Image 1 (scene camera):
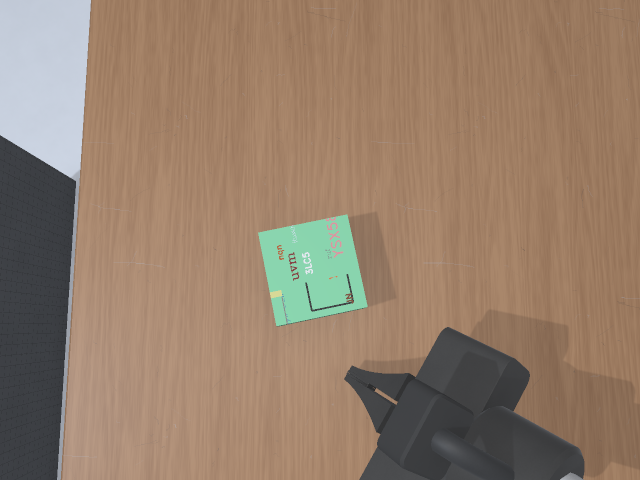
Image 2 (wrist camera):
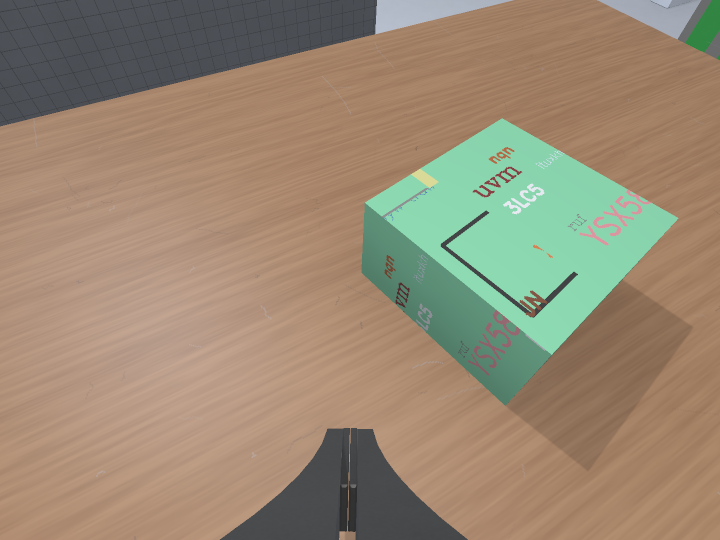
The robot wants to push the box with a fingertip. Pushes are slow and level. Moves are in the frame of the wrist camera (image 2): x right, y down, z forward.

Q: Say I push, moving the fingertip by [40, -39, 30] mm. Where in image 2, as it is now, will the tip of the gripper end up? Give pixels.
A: [466, 299]

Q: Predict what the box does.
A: It slides along with almost no turn.

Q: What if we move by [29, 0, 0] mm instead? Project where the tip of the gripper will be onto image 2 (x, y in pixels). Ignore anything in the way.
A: [455, 447]

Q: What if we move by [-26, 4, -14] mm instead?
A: [242, 487]
